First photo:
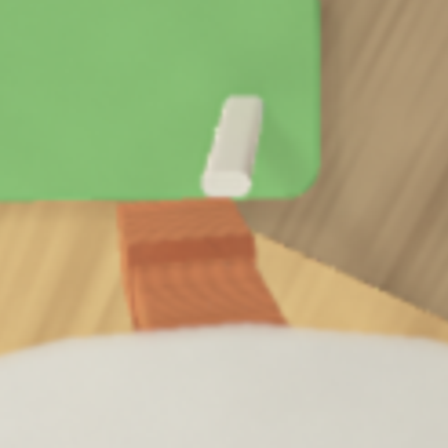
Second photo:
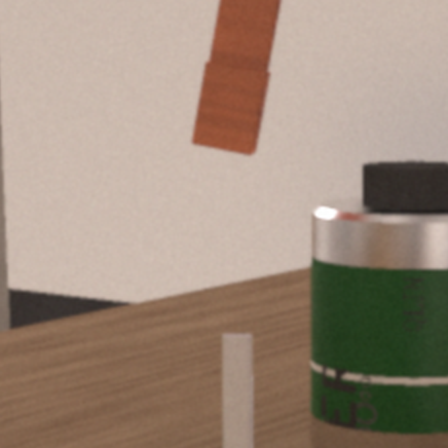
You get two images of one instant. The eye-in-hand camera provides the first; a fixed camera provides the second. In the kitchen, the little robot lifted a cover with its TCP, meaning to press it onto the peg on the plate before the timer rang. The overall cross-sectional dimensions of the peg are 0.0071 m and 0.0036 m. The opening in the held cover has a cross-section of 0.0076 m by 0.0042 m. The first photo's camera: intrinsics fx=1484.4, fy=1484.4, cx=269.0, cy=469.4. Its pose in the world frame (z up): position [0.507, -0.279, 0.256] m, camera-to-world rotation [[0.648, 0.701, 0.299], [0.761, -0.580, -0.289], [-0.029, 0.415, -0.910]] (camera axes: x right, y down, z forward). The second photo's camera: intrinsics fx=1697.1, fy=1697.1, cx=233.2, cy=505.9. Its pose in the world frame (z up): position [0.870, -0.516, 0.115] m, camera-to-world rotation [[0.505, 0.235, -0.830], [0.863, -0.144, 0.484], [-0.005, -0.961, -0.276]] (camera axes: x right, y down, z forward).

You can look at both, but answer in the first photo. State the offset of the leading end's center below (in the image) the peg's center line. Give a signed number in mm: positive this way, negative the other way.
-3.2

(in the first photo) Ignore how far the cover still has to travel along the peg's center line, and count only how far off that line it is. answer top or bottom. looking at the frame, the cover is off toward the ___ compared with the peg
top

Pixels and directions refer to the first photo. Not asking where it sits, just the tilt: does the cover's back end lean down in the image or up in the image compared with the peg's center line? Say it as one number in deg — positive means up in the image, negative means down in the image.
+1.0

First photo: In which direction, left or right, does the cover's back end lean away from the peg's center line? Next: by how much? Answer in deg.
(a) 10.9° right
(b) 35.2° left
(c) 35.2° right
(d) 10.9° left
a

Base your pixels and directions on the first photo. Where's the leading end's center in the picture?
(176, 242)

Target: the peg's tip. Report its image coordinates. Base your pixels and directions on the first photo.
(226, 184)

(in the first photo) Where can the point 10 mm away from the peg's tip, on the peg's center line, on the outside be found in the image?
(222, 201)

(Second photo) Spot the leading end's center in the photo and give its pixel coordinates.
(223, 148)

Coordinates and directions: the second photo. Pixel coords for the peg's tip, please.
(237, 335)

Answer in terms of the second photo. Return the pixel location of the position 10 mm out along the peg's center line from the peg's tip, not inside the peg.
(237, 291)

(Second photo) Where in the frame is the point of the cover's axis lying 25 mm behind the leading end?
(244, 34)

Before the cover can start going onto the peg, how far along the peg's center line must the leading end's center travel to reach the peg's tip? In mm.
41.7 mm

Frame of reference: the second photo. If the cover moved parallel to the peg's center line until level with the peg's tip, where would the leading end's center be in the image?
(225, 332)

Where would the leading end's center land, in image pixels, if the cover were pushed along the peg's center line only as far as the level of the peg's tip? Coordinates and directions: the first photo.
(201, 162)

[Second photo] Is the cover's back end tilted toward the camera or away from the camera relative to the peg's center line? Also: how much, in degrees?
Toward, 1.0°
